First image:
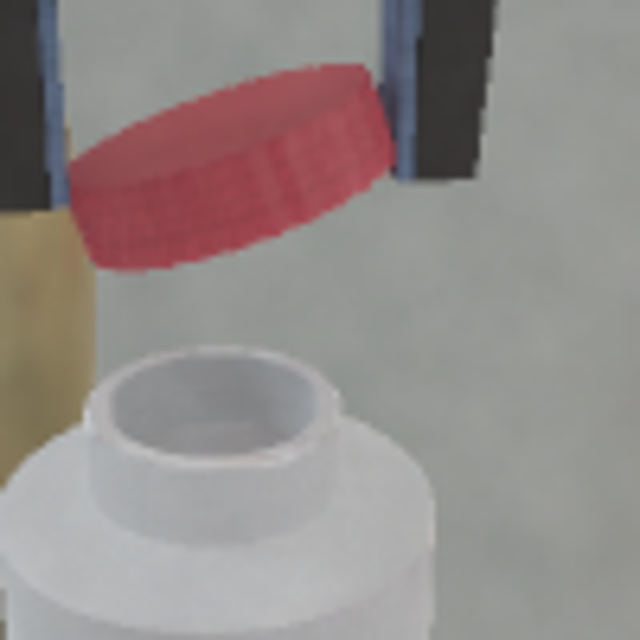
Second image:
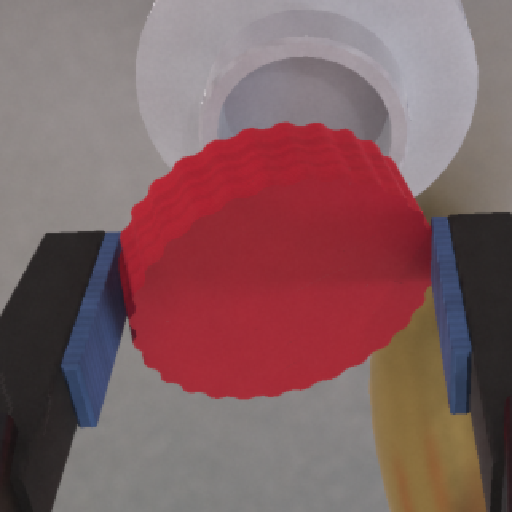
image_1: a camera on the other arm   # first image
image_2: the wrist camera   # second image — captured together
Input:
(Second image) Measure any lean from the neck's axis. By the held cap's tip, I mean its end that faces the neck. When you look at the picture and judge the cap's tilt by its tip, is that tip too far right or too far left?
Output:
The tip is too far left.
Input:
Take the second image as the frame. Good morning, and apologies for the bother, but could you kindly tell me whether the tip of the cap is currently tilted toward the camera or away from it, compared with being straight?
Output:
Toward
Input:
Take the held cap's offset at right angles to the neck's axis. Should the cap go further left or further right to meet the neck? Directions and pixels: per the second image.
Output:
right
